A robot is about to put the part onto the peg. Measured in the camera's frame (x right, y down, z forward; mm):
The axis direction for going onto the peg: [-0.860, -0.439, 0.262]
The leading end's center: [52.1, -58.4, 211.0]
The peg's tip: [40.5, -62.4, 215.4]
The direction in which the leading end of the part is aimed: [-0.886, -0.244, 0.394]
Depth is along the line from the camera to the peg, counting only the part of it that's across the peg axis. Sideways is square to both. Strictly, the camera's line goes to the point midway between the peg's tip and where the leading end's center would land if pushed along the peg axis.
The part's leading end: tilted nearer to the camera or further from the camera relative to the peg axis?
further

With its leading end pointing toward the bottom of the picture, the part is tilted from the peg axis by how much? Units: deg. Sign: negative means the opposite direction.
13

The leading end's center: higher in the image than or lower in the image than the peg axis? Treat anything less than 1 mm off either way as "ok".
higher
